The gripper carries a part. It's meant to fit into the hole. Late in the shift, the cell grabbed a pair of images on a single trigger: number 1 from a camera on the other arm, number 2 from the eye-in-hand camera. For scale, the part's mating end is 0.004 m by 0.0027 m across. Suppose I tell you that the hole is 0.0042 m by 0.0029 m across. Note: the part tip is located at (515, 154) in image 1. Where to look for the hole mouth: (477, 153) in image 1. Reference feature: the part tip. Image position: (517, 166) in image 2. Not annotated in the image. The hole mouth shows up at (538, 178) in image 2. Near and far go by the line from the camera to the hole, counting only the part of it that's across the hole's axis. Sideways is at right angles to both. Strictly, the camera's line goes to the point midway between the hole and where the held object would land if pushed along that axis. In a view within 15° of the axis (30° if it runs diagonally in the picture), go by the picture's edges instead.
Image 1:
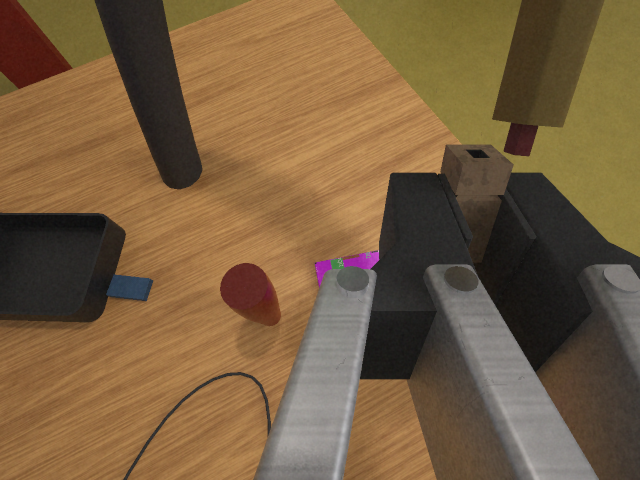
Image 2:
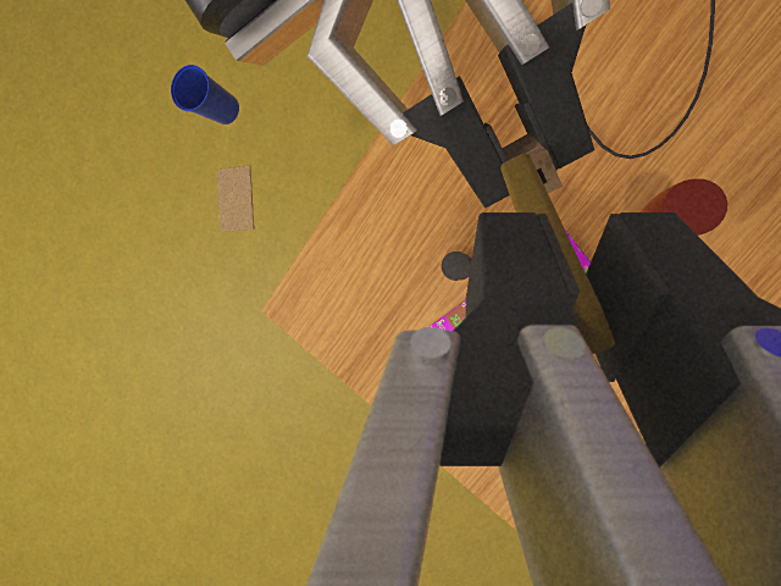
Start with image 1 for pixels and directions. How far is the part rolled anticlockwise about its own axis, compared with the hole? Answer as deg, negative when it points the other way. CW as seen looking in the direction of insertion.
-1
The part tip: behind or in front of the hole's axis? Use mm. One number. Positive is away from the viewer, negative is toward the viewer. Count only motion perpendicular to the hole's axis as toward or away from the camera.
-4.1
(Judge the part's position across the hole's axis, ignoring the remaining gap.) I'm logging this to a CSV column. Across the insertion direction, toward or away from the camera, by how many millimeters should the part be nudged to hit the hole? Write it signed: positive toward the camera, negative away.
-4.1
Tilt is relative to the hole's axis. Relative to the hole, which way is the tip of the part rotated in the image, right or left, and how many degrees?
Right, 2 degrees
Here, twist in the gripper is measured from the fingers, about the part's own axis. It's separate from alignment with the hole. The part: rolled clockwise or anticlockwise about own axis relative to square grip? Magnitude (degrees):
Anticlockwise, 31 degrees
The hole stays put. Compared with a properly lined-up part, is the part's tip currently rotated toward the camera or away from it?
The tip is rotated 13° toward the camera.
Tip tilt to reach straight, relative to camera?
13° away from the camera.
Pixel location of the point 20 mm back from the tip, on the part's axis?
(553, 22)
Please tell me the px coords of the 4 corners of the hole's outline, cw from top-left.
(466, 149), (481, 149), (489, 157), (474, 157)
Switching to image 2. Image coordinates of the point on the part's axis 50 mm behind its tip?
(574, 307)
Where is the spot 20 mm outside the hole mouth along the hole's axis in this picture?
(559, 204)
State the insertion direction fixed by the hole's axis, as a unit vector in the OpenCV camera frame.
[0.06, -0.52, 0.85]
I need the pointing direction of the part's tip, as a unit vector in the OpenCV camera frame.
[0.01, -0.70, 0.72]
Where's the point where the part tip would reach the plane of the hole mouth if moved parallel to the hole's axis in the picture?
(515, 164)
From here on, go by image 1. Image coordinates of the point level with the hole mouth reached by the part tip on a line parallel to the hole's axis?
(511, 167)
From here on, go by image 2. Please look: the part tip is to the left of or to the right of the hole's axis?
Left
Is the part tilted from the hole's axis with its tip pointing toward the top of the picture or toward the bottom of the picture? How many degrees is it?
Up, 13 degrees
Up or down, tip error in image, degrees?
Up 13°
